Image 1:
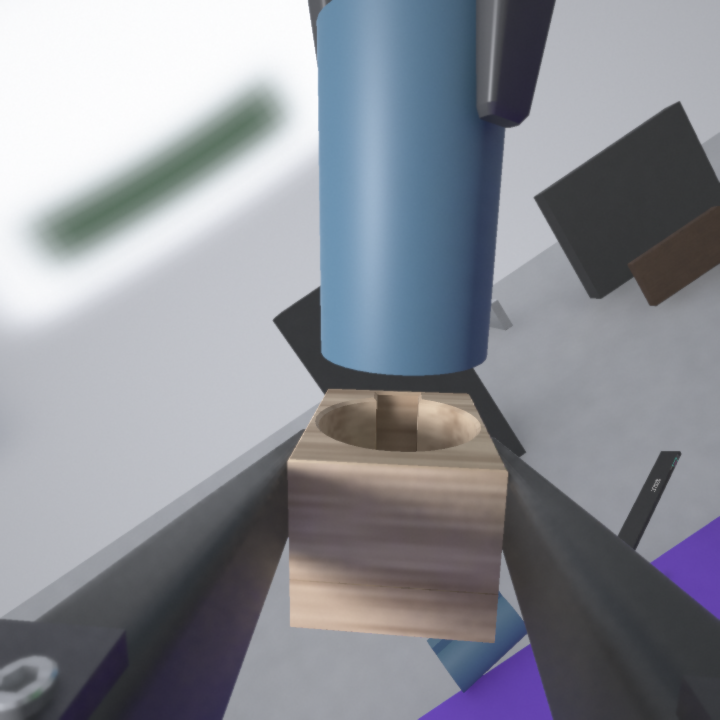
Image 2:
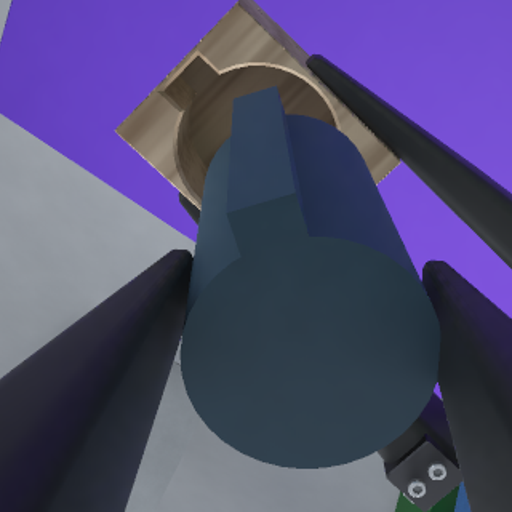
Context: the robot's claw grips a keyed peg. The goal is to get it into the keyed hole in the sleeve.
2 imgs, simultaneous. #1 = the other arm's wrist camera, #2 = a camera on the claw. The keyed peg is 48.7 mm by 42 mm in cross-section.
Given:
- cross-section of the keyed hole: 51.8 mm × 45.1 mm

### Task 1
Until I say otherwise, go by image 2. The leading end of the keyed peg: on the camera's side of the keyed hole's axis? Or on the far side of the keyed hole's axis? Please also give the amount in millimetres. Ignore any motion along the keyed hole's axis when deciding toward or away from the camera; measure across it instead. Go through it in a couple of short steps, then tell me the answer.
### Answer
Image 2: tip at (287, 195), keyed hole at (257, 146)
Image 1: tip at (403, 350), keyed hole at (396, 420)
Let g be the gap along the axis, d the offset away from image 2's camera, and s the offset to the right in image 2
s ≈ 8.8 mm
In image 2 it looks 10.8 mm out along the axis: 0.25 g + 0.97 d - 0.08 s = 10.8
In image 1 it looks 17.8 mm out along the axis: 0.95 g - 0.21 d - 0.24 s = 17.8
Solving: g = 22.3 mm, d = 6.1 mm
Answer: Far side, 6.1 mm
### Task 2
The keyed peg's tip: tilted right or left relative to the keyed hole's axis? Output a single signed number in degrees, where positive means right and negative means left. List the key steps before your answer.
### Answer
Tip at (287, 195)
50 mm back along its center line: (301, 289)
If it were straight, that would be at (287, 277)
The difference has a component of 14.6 px right
At about 5.32 px/mm, that's 14.6 / 5.32 = 2.7 mm
Its rear end leans asin(2.7 / 50) = 3° that way, so its tip points left
Answer: -3
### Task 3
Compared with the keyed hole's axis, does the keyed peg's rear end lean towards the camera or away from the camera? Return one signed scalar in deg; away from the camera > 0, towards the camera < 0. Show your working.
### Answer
Tip at (287, 195)
50 mm back along its center line: (301, 289)
If it were straight, that would be at (287, 277)
The difference has a component of 11.6 px away from the camera
At about 4.96 px/mm, that's 11.6 / 4.96 = 2.3 mm
Its rear end leans asin(2.3 / 50) = 3° that way, so its tip points towards the camera
Answer: 3
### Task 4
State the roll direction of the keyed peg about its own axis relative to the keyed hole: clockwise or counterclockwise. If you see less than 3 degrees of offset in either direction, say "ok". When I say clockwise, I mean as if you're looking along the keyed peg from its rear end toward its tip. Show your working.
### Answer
Across its tip, its midline runs from (208, 218) to (367, 171)
Matched to the keyed hole, that would run from (230, 250) to (347, 137)
So it's rolled about 29° clockwise
Answer: Clockwise
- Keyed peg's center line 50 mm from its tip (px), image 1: (409, 140)
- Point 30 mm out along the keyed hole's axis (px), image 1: (400, 316)
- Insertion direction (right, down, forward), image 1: [-0.01, 0.98, 0.20]
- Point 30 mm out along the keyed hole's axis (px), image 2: (252, 177)
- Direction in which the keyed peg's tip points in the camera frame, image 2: [-0.03, -0.27, 0.96]
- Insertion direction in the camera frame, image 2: [0.03, -0.22, 0.98]
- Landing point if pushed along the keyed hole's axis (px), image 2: (287, 170)
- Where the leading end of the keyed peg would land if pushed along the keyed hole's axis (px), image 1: (400, 433)
